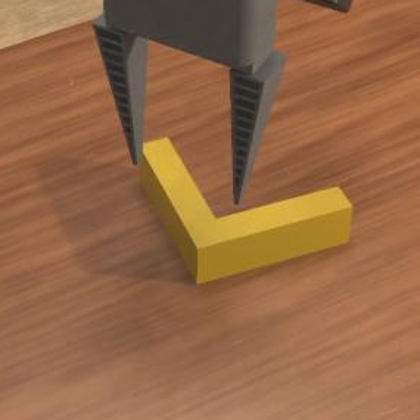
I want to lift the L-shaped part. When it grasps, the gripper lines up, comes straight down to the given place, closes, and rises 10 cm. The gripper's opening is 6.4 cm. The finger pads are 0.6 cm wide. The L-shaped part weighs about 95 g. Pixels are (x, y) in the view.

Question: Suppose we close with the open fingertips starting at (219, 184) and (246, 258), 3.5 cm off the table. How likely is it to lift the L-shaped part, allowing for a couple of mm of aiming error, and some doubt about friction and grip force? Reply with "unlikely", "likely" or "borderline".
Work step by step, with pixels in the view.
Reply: Way in: clear.
Between the pads: nothing. They close 0.5 cm short of it.
Answer: unlikely
